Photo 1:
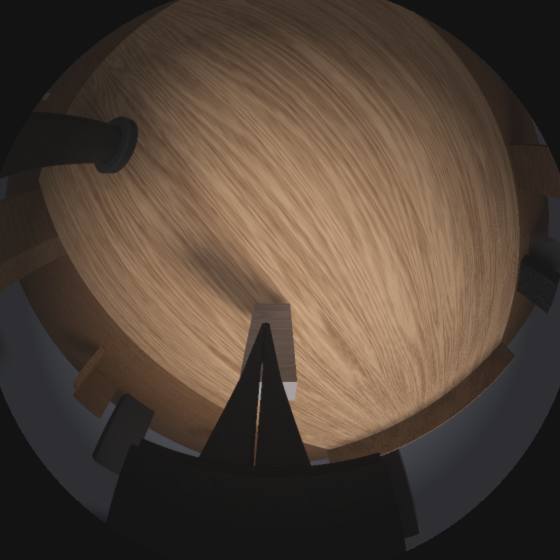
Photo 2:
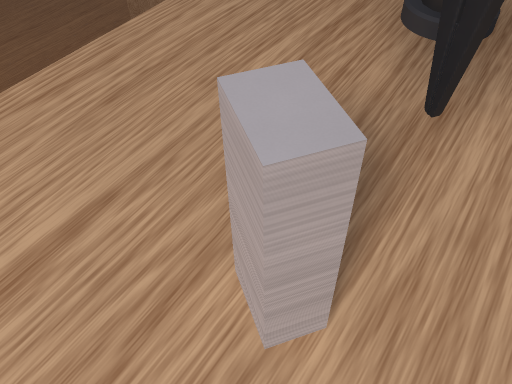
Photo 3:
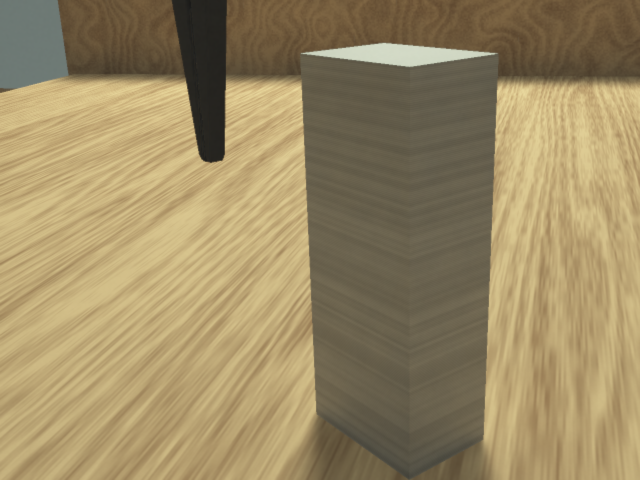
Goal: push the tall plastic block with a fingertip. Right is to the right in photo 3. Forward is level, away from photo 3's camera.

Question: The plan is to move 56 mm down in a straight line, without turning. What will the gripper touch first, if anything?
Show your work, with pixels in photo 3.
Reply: Path of the gripper's tip: (212, 160) to (229, 354)
Height above the table: 107 mm to 51 mm
Nothing is in the way.
Answer: Nothing
